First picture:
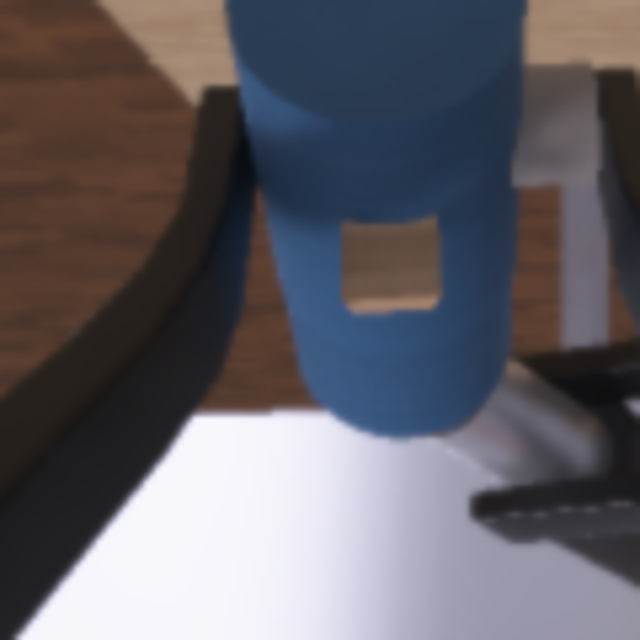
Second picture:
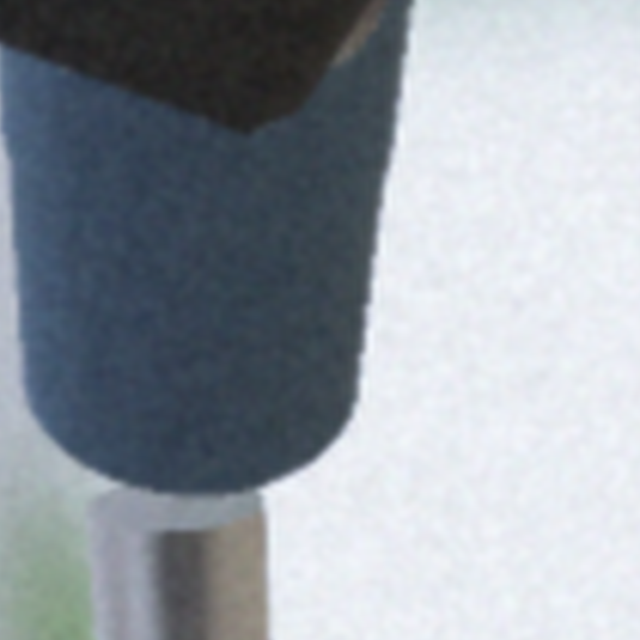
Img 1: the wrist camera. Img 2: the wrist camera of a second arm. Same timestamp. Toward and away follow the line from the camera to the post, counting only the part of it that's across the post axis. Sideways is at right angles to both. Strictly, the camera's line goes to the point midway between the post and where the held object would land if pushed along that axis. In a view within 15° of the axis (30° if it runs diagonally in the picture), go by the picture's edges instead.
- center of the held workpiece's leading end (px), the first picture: x=405, y=339
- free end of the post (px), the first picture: x=445, y=382
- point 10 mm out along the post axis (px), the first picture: x=389, y=348
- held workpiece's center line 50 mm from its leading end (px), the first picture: x=380, y=33
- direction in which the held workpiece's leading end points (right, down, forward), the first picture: [-0.08, 0.58, 0.81]
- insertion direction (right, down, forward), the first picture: [0.43, 0.48, 0.76]
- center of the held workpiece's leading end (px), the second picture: x=192, y=376
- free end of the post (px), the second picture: x=175, y=503
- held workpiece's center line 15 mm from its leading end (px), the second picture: x=198, y=176
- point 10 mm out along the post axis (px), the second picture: x=165, y=344
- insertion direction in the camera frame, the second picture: [0.02, 0.93, 0.38]
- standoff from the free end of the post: 8.1 mm
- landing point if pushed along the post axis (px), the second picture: x=200, y=503
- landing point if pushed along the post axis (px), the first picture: x=448, y=367
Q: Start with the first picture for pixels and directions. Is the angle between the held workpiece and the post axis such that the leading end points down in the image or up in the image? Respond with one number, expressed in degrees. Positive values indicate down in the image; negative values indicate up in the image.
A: +20
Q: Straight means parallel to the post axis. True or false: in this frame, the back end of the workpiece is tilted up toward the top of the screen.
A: True
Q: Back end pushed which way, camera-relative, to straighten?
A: Away from the camera.
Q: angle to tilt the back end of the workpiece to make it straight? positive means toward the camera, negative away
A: -23°
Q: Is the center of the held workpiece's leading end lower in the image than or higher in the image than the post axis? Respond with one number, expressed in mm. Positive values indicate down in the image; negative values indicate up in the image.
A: -1.4
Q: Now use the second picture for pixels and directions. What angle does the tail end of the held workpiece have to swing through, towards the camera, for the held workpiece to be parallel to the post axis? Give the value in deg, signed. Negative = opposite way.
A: -30
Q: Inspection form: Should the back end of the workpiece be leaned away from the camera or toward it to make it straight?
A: The back end should be leaned 30° away from the camera.
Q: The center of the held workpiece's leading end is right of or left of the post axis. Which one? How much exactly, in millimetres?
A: right, 1.5 mm
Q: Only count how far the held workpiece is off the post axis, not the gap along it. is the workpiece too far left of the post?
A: no
